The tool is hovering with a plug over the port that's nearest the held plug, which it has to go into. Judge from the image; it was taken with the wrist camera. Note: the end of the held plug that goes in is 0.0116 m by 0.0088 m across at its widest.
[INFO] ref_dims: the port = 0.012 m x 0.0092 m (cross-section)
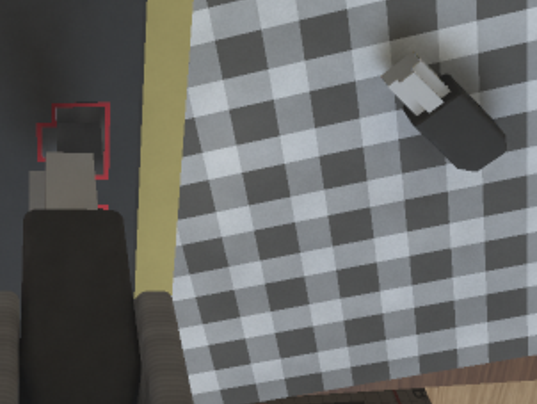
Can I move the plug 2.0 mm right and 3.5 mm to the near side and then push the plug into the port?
Not yet. Swing the plug's back end 2 deg to the near side, pivoting on its tip. Turn it 3 deg counterclockwise, as seen from its back end. Then make that move, and slide it straight in.
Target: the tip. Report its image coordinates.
(67, 184)
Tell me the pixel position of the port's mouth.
(80, 142)
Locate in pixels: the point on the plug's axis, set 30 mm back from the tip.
(75, 348)
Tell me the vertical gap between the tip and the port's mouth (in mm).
5.7 mm
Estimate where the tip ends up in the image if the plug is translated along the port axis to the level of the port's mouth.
(67, 161)
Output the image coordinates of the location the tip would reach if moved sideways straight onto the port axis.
(81, 164)
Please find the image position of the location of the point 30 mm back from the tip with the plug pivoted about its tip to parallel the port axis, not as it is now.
(68, 340)
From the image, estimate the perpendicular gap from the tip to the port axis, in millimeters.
4.0 mm
